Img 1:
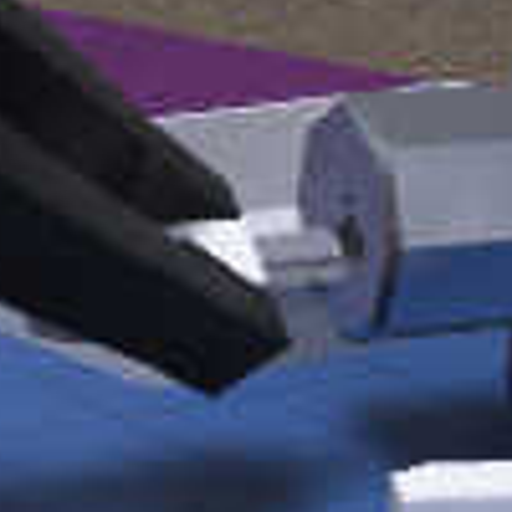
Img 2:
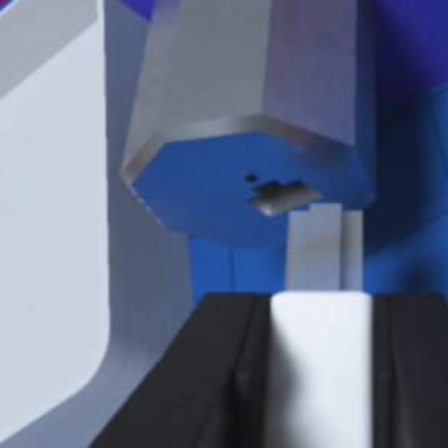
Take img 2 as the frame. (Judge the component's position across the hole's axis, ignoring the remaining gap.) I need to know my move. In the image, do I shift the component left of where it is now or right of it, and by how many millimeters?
Left of it, 7 mm

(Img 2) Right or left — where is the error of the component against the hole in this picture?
Right

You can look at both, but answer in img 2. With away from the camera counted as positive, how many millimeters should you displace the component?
5 mm

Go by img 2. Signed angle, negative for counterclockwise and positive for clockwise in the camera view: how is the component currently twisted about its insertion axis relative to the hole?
35°
